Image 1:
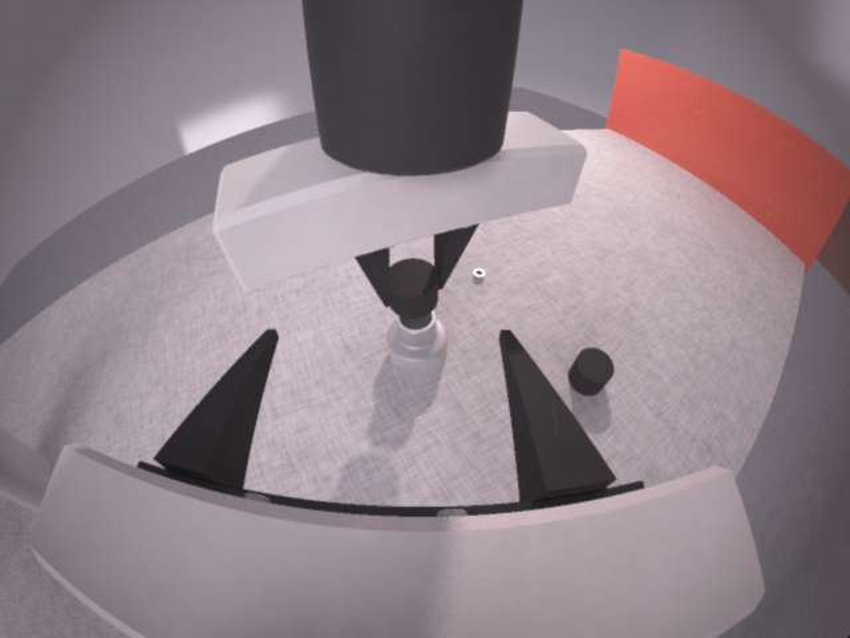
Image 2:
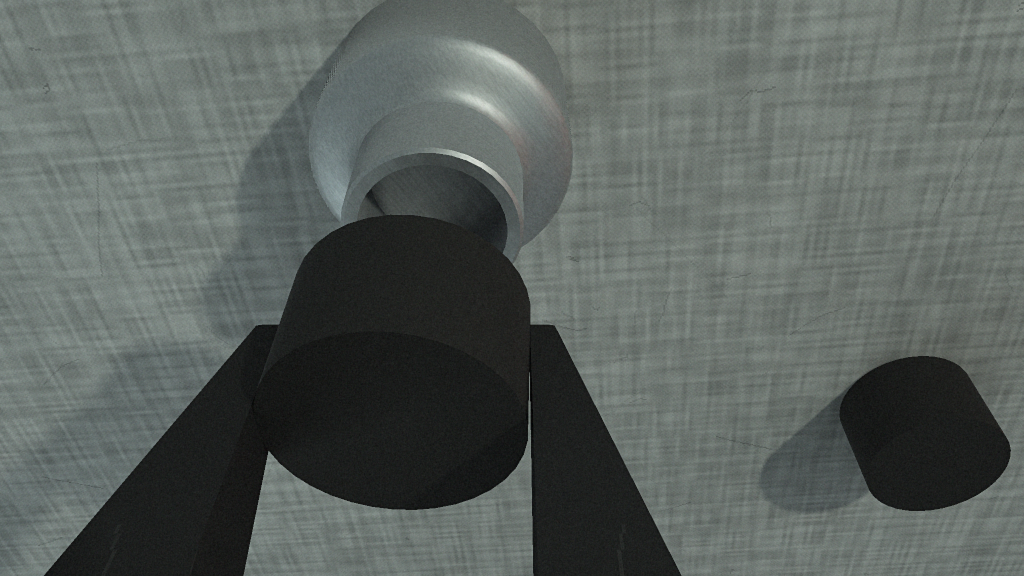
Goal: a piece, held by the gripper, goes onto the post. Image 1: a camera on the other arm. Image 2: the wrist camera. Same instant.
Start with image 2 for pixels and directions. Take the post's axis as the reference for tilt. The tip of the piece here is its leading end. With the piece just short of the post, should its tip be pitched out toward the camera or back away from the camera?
Back away from the camera
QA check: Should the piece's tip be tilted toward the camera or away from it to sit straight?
The tip should be tilted 3.9° away from the camera.
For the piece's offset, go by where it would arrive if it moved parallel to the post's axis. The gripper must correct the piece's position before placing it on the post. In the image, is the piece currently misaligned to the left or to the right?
To the left
